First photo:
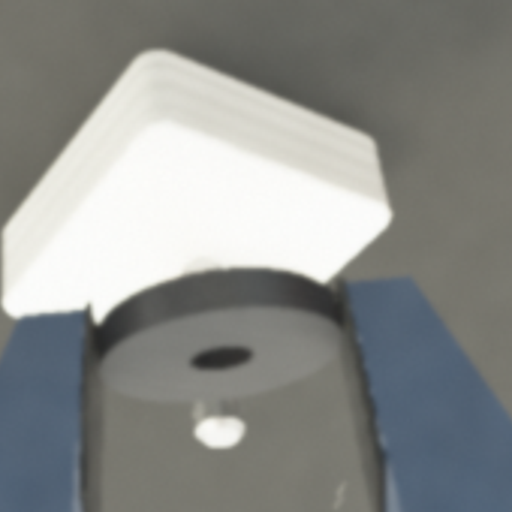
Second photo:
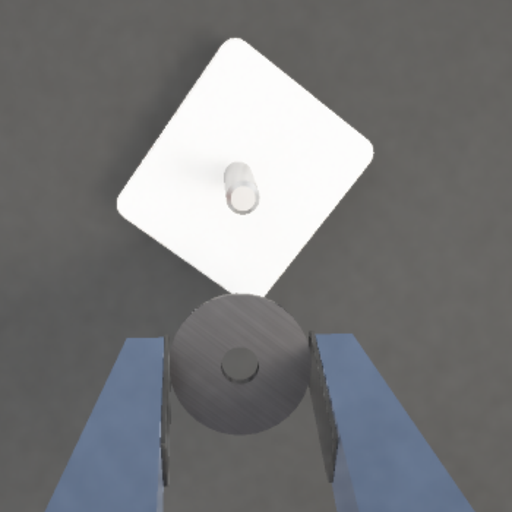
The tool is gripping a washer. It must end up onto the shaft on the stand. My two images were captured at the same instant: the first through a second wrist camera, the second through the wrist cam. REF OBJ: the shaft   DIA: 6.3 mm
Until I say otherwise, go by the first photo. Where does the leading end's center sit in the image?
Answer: [215, 317]
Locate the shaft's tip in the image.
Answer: [221, 437]
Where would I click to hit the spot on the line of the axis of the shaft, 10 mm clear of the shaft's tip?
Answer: [229, 505]
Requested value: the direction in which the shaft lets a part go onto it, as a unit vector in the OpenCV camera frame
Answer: [-0.08, -0.81, 0.59]
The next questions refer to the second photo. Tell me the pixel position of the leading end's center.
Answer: [239, 361]
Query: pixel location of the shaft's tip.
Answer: [243, 198]
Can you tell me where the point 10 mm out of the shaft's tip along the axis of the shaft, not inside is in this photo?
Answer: [245, 209]
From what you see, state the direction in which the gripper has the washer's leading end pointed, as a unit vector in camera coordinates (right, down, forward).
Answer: [0.03, -0.15, 0.99]
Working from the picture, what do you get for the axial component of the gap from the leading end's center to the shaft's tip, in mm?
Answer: 3.1 mm
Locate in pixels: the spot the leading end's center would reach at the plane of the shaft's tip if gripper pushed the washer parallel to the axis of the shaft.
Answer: [239, 355]
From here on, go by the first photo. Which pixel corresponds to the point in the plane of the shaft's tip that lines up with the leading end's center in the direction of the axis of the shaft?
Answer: [212, 295]
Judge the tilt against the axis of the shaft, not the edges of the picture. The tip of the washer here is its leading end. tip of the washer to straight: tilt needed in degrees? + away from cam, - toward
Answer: +13.1°
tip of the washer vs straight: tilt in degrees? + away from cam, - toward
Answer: -13.1°
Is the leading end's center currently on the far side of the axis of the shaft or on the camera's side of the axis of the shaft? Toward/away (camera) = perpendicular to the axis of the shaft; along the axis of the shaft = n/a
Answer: Camera's side
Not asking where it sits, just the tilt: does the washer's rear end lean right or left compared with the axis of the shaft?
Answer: Right
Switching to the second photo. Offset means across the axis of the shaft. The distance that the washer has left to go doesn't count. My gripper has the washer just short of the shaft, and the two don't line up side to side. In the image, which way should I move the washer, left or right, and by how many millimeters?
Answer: Right, 4.6 mm
